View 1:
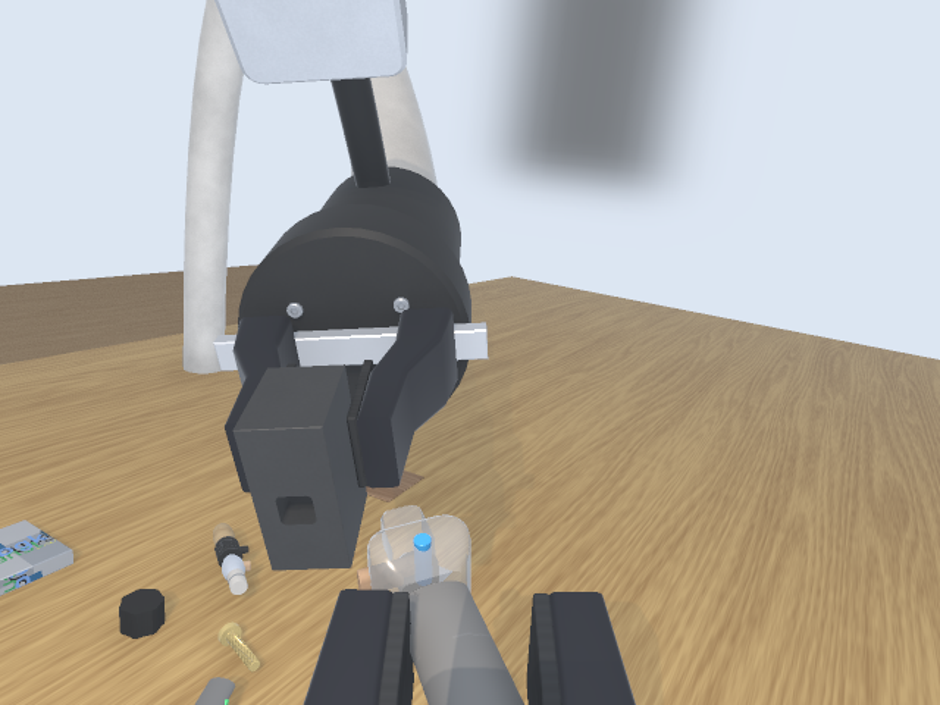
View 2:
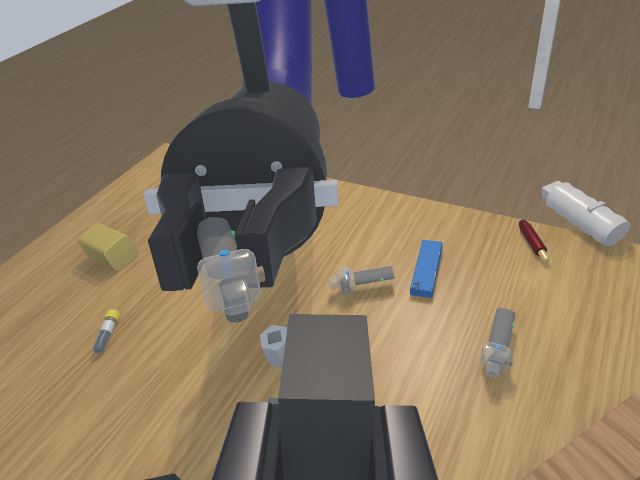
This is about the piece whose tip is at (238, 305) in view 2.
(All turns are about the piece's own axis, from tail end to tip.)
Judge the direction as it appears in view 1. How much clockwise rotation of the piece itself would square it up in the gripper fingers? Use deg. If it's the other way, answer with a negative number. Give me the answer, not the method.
0
